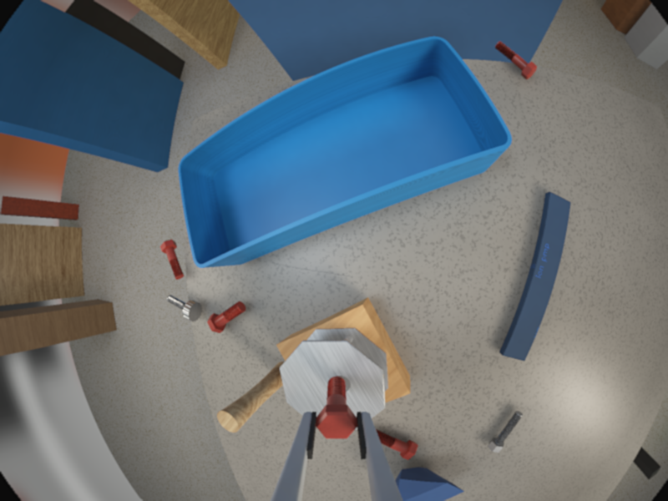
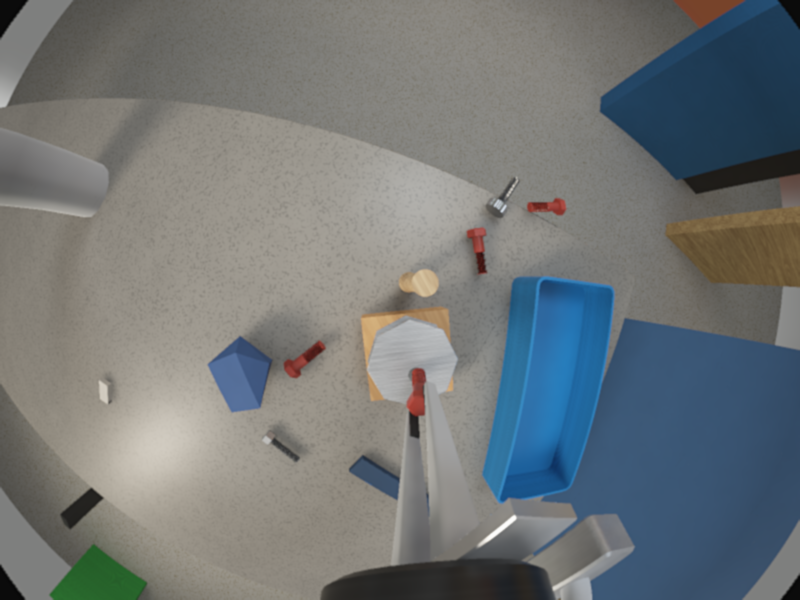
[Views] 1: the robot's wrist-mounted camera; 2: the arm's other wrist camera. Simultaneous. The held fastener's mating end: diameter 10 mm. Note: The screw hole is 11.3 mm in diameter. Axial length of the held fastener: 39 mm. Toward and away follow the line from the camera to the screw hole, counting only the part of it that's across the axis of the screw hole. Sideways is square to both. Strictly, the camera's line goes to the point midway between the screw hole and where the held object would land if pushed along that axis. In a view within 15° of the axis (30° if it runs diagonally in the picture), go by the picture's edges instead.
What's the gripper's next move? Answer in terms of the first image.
Tilt the held fastener's rear end 13.6 degrees left and 6.1 degrees away from the camera, pivoting on its tip. Move the held fastener 2 mm right. Then push it straight in.
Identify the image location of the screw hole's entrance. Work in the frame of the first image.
(340, 384)
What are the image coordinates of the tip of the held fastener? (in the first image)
(336, 383)
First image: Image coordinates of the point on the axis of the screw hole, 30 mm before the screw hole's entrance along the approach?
(324, 414)
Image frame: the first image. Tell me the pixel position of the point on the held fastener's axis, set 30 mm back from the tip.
(336, 415)
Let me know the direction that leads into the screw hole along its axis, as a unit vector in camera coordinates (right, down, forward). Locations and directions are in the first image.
[0.26, 0.00, 0.97]
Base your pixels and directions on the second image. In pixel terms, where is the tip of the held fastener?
(418, 373)
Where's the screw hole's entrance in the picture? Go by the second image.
(415, 374)
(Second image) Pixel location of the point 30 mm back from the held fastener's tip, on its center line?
(420, 398)
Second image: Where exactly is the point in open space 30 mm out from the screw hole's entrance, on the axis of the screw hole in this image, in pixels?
(422, 389)
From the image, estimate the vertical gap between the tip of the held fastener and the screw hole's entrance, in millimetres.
1 mm
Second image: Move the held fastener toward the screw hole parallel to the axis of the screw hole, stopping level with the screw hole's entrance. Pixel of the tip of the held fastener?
(418, 372)
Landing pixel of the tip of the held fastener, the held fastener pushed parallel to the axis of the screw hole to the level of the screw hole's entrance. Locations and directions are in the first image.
(337, 382)
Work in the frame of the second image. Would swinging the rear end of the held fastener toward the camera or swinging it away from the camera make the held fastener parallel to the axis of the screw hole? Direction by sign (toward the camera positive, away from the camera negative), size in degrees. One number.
10.1
